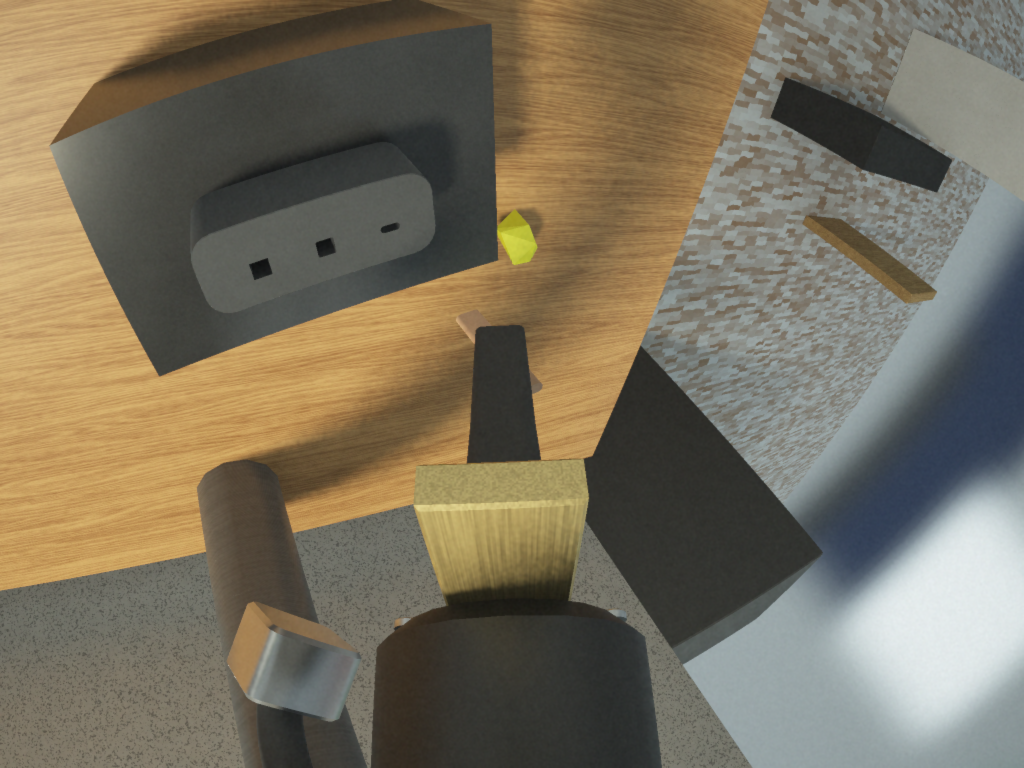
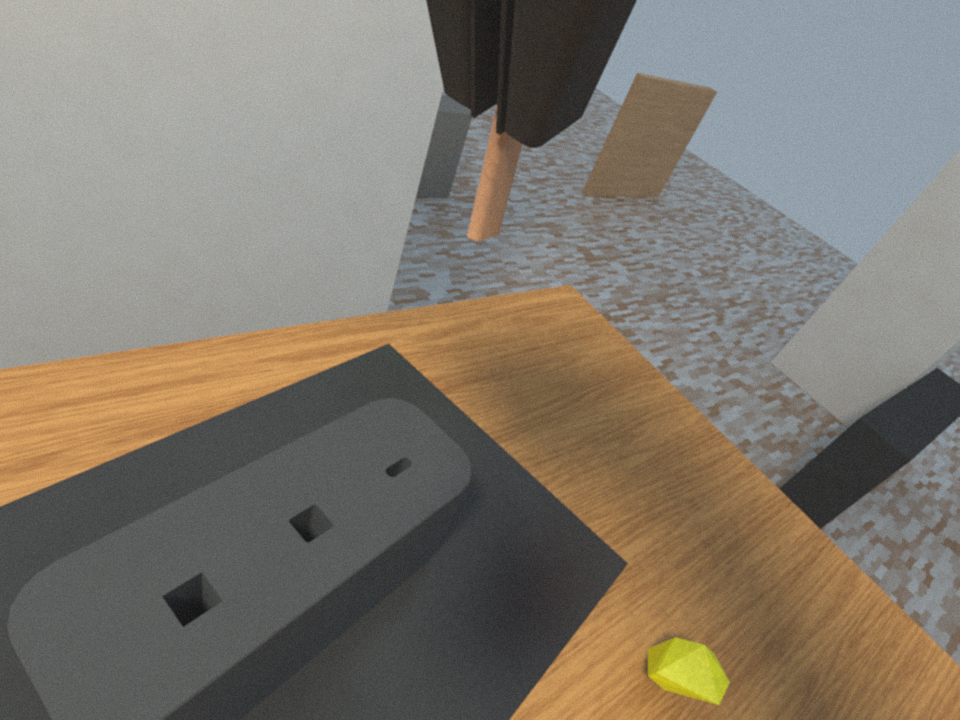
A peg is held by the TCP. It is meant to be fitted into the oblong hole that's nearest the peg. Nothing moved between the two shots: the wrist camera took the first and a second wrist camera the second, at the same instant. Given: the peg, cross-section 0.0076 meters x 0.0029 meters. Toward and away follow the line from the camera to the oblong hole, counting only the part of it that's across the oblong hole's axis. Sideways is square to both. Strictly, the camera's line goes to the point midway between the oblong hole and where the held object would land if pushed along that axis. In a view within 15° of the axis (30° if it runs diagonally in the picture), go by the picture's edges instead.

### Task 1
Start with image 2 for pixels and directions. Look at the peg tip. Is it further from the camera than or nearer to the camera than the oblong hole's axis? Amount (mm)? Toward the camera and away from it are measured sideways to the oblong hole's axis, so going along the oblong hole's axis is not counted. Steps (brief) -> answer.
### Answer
Image 2: tip at (483, 234), oblong hole at (399, 467)
Image 1: tip at (467, 316), oblong hole at (390, 227)
Let g be the gap along the axis, d the offset away from image 2's camera, and s the offset to the right in image 2
s ≈ 0.4 mm
In image 2 it looks 43.6 mm out along the axis: 0.61 g + 0.79 d = 43.6
In image 1 it looks 4.6 mm across the axis (right is positive): 0.98 d + 0.2 s = 4.6
Solving: g = 65.5 mm, d = 4.6 mm
=> further, 4.6 mm
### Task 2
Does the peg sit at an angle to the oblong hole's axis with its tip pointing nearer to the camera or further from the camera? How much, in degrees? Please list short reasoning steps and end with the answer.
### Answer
If it were straight, the peg would be seen about 63° from end-on
It's seen about 67° from end-on
Its back end leans 67 - 63 = 4° further from the camera, so its tip points nearer to the camera
=> nearer, 4°
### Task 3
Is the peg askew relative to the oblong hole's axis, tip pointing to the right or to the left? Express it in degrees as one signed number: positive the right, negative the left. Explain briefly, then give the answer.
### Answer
Tip at (483, 234)
10 mm back along its center line: (496, 180)
If it were straight, that would be at (501, 183)
The difference has a component of 5.6 px to the left
At about 5.93 px/mm, that's 5.6 / 5.93 = 0.9 mm
Its back end leans asin(0.9 / 10) = 5° that way, so its tip points to the right
=> +5
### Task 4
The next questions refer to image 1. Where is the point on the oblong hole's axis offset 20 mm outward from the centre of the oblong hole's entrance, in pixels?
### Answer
(406, 252)
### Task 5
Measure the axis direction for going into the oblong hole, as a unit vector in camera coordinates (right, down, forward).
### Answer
[-0.45, -0.65, 0.61]
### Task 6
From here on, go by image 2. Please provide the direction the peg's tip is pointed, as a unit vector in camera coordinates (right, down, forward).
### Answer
[-0.23, 0.78, 0.59]
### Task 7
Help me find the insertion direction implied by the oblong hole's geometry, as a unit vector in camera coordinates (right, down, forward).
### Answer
[-0.31, 0.71, 0.63]
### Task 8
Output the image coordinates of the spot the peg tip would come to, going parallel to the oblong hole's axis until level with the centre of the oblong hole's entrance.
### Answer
(405, 453)
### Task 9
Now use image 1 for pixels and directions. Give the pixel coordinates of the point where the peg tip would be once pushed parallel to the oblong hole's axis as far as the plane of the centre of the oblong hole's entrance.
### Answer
(399, 220)
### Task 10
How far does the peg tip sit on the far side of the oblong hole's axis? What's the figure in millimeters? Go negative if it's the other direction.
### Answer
-0.4
